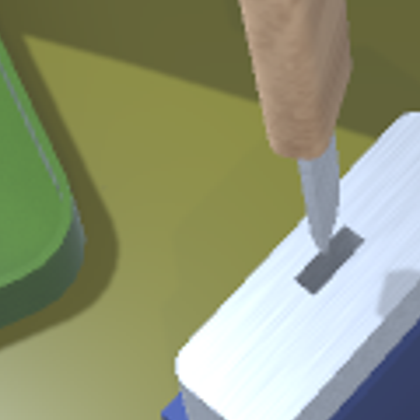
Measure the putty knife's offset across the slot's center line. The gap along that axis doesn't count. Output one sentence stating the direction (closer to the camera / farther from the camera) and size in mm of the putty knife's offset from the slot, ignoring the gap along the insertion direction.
The putty knife is 3.4 mm closer to the camera.
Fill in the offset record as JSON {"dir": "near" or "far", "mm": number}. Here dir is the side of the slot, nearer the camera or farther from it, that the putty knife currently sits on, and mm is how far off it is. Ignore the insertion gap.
{"dir": "near", "mm": 3.4}
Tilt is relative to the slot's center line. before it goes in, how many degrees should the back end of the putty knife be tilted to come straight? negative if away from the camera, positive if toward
+2°
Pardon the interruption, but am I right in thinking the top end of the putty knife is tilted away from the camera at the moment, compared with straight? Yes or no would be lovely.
Yes
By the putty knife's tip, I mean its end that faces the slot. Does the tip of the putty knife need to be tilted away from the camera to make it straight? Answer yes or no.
yes
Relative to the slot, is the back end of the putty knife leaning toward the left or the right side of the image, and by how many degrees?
Toward the left side, 6 degrees
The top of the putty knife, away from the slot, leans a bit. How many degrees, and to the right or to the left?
6° to the left
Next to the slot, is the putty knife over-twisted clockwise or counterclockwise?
counterclockwise
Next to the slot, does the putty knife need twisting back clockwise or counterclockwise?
clockwise
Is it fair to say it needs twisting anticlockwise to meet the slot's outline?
No
